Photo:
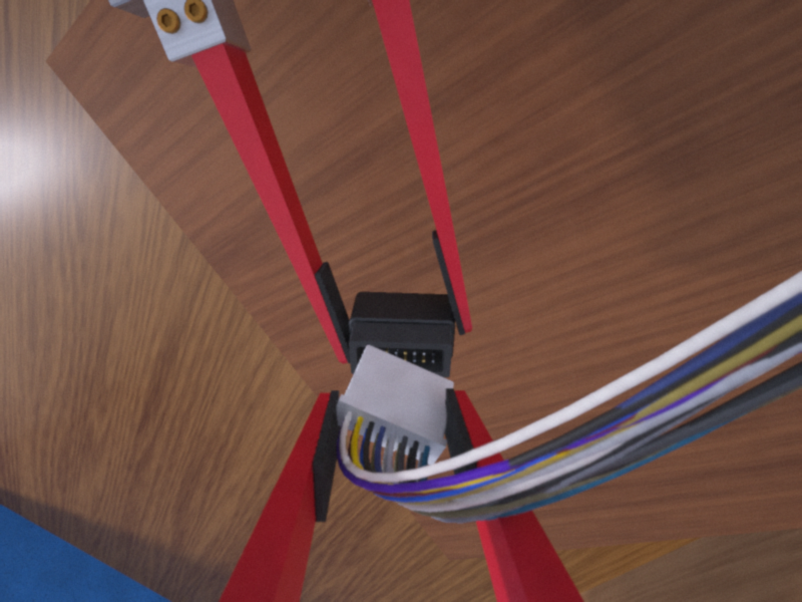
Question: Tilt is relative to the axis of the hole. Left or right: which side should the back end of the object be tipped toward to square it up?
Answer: Right
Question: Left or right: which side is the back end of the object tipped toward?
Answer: Left
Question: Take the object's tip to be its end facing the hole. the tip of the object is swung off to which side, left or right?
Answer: right
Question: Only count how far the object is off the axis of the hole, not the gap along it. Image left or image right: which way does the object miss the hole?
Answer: Image right
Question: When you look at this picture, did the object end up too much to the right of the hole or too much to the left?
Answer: right
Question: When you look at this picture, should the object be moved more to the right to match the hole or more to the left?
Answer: left
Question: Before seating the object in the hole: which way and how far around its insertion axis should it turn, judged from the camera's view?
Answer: counterclockwise 20°
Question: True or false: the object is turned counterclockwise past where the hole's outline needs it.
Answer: False
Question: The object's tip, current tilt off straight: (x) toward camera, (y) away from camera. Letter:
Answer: x
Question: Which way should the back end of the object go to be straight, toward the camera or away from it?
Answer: Toward the camera, by 3°.
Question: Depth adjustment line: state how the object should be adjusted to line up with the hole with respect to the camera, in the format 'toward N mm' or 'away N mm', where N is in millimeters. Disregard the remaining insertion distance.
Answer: away 6.4 mm
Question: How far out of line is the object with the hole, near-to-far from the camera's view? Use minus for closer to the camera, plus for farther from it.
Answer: -6.4 mm
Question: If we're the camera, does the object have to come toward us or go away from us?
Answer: away from us
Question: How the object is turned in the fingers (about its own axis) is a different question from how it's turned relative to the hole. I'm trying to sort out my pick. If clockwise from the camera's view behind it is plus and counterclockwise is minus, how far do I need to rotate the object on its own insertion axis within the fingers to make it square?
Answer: -20°
